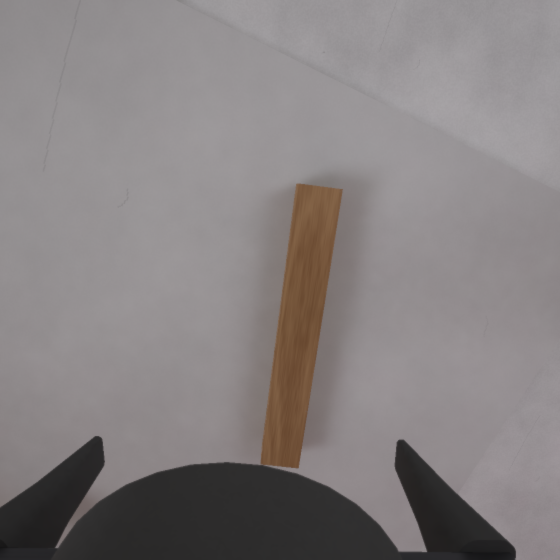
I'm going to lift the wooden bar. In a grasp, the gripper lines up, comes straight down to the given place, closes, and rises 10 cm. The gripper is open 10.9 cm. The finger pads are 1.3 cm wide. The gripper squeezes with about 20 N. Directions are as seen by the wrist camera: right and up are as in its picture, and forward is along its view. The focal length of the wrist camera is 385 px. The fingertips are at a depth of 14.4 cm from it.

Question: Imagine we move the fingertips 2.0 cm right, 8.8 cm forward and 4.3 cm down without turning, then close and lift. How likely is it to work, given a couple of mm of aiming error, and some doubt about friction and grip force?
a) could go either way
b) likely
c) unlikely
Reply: b

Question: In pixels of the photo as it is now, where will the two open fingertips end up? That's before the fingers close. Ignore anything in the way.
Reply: (203, 456) and (384, 458)

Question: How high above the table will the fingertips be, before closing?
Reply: 0.6 cm

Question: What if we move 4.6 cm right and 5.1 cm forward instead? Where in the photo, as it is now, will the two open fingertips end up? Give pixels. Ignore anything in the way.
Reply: (240, 405) and (455, 407)
